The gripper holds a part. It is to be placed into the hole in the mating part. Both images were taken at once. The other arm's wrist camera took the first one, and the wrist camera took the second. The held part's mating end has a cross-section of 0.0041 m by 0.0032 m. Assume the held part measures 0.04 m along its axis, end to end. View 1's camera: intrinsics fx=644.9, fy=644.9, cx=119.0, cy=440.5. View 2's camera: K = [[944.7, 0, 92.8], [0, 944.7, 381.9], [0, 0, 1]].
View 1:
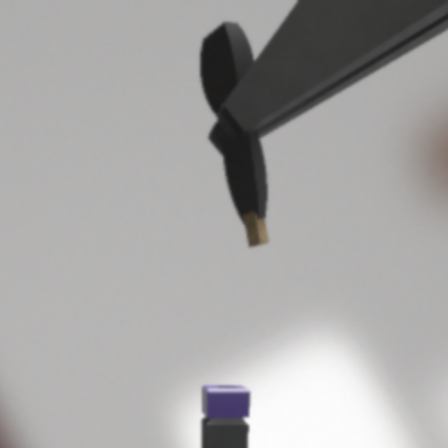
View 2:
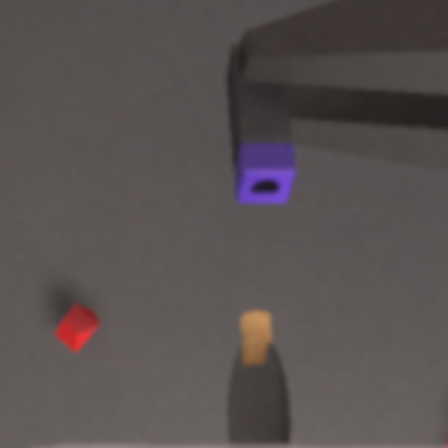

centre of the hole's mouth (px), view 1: (225, 386)
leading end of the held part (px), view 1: (258, 245)
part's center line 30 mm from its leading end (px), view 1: (229, 84)
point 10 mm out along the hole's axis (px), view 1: (227, 335)
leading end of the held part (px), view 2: (255, 315)
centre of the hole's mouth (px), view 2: (265, 188)
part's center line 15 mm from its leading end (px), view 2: (258, 418)
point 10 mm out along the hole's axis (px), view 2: (270, 239)
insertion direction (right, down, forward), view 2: [0.00, -0.90, 0.44]
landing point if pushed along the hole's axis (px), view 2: (242, 162)
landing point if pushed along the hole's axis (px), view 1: (253, 384)
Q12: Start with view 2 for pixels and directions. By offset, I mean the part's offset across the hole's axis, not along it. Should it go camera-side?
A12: No.
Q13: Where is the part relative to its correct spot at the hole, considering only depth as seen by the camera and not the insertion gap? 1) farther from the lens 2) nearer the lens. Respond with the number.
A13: 2
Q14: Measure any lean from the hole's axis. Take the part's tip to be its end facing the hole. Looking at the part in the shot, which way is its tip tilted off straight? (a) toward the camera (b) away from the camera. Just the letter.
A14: a
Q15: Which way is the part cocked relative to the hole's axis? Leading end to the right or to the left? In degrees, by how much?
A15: right, 3°
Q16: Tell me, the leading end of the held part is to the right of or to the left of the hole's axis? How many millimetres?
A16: left, 3.2 mm
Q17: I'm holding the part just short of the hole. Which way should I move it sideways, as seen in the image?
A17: Right.
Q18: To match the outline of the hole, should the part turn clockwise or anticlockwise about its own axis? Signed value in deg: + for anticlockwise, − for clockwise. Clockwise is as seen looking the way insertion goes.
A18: -32
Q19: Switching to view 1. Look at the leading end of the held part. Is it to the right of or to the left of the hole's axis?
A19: right
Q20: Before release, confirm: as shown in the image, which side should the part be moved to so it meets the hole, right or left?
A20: Left
